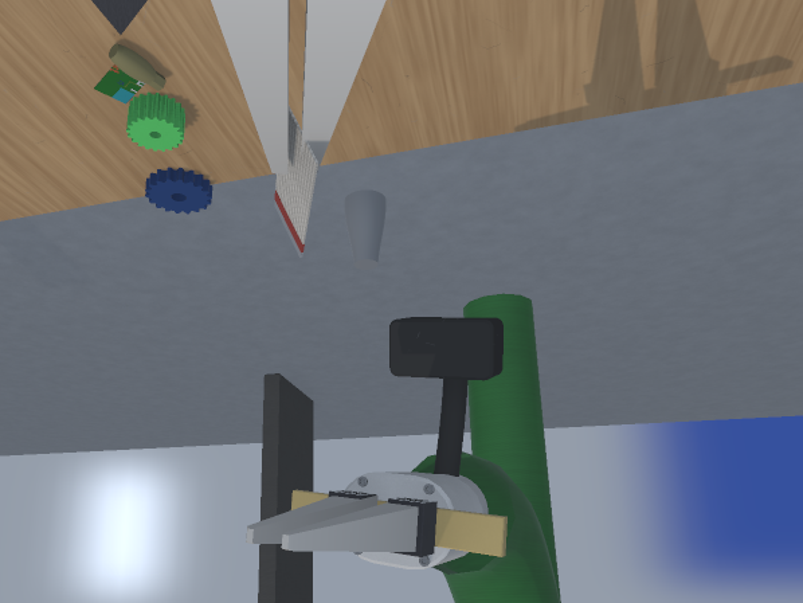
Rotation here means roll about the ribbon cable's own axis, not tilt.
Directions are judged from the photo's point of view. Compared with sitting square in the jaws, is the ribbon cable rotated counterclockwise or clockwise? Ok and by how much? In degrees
counterclockwise, 26 degrees

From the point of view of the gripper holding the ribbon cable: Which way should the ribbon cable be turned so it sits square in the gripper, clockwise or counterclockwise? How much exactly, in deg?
clockwise, 26 degrees

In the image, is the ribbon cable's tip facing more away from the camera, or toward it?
away

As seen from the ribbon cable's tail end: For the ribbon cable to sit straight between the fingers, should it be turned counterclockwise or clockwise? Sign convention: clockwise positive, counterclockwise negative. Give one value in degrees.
26

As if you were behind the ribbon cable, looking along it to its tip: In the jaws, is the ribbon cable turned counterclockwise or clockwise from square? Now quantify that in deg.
counterclockwise, 26 degrees
